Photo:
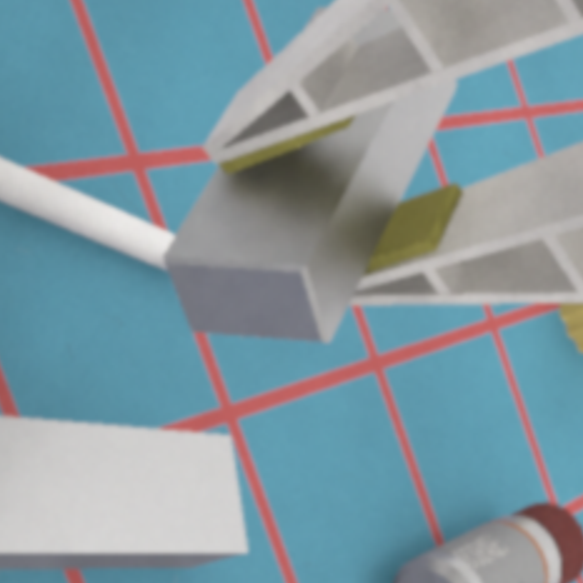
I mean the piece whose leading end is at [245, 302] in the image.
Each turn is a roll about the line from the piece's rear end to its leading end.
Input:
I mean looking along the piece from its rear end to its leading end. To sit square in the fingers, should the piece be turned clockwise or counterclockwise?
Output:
clockwise

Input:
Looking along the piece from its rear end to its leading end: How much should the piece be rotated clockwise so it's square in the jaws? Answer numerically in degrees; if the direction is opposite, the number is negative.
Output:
23
